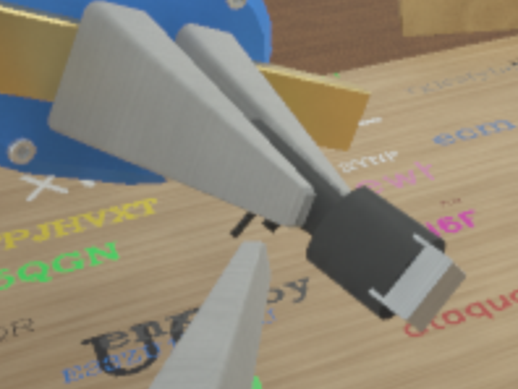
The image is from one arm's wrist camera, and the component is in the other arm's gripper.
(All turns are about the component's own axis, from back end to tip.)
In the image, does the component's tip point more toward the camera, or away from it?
Toward
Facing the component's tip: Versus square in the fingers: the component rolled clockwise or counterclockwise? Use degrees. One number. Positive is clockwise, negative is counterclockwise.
+25
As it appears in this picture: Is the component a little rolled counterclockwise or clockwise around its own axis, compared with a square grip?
Clockwise
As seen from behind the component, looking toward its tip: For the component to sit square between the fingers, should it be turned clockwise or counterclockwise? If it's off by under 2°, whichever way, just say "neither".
Clockwise
